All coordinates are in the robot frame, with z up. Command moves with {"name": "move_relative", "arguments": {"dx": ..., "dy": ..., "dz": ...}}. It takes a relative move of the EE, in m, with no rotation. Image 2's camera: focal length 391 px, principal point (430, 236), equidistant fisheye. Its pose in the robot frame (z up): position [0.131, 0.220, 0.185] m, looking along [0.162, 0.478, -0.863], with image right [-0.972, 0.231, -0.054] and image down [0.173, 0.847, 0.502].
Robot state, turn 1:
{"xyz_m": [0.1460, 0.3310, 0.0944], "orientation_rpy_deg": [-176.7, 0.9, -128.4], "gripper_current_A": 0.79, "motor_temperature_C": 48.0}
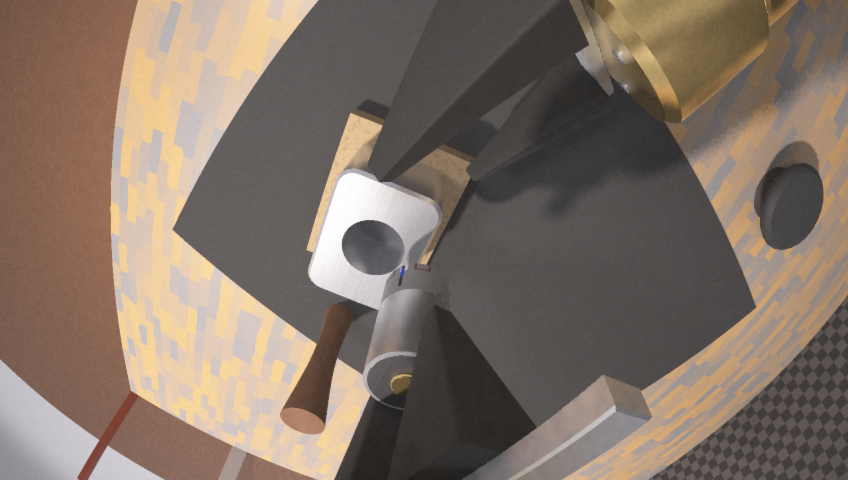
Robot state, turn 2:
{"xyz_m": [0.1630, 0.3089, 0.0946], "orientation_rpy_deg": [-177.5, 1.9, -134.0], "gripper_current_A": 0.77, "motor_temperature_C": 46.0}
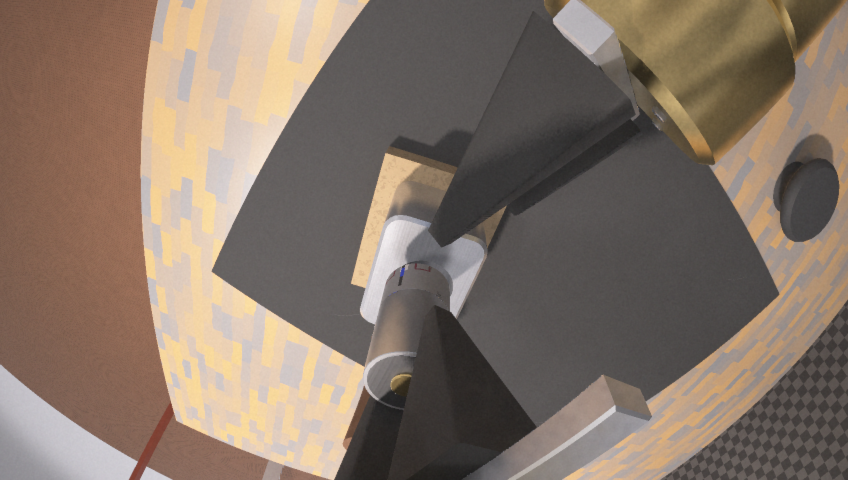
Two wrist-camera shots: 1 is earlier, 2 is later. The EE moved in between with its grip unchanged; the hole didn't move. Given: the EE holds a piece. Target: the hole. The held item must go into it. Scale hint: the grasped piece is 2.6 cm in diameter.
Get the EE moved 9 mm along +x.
{"name": "move_relative", "arguments": {"dx": 0.0090, "dy": 0.0000, "dz": 0.0000}}
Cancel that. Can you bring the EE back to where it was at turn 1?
{"name": "move_relative", "arguments": {"dx": -0.0170, "dy": 0.0221, "dz": -0.0002}}
